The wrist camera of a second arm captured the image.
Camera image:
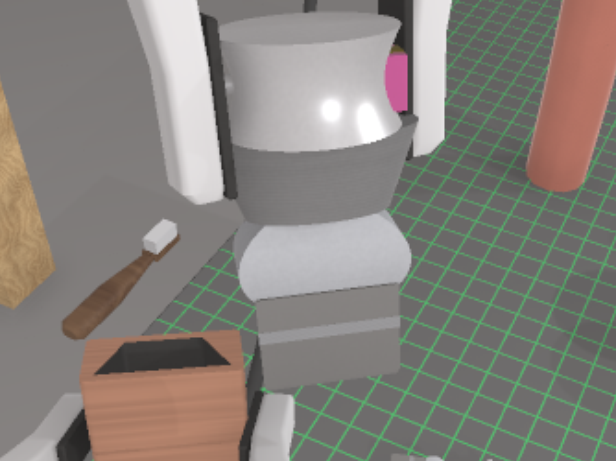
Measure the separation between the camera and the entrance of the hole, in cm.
16.4 cm

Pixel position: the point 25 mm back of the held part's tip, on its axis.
(319, 232)

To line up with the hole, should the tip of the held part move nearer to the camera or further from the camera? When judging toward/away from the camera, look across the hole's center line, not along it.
further

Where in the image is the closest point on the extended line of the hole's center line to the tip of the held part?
(161, 339)

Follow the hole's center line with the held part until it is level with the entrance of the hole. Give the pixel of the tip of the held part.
(327, 381)

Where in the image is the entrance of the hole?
(163, 354)

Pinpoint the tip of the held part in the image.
(327, 366)

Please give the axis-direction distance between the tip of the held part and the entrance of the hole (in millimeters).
3 mm

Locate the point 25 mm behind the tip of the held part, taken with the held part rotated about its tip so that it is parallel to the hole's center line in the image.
(326, 230)

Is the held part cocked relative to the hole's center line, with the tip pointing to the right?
yes

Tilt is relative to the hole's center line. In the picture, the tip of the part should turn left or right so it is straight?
left

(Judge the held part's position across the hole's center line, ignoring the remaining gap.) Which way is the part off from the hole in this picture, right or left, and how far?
Right, 29 mm

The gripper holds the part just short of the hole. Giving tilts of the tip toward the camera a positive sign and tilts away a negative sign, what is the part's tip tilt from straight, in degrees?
-2°

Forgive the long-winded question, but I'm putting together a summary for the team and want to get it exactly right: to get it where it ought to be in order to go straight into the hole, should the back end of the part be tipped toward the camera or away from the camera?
Away
